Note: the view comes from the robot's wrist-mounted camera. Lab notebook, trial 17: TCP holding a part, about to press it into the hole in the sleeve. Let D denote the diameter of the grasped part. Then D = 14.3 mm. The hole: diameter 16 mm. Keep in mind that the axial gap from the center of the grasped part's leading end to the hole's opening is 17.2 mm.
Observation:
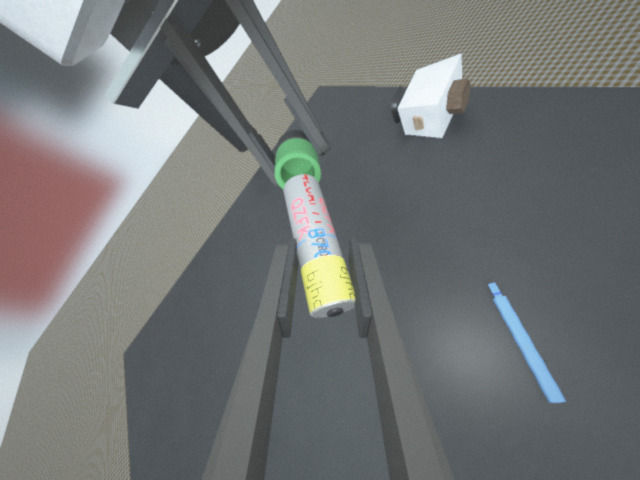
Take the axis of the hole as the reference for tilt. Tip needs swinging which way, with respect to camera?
Away from the camera.
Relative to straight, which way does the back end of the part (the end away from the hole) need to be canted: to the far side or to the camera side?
Camera side
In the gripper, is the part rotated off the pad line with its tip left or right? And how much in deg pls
13° left
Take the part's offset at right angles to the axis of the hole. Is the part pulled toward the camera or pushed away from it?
pulled
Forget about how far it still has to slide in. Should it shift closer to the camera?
No
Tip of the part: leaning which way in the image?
Left
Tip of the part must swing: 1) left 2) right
2
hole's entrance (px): [297, 175]
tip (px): [301, 188]
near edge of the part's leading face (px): [300, 173]
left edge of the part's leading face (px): [283, 190]
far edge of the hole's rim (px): [298, 189]
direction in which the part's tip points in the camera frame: [-0.22, -0.84, 0.50]
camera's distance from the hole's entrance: 11.0 cm
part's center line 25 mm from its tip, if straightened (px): [304, 234]
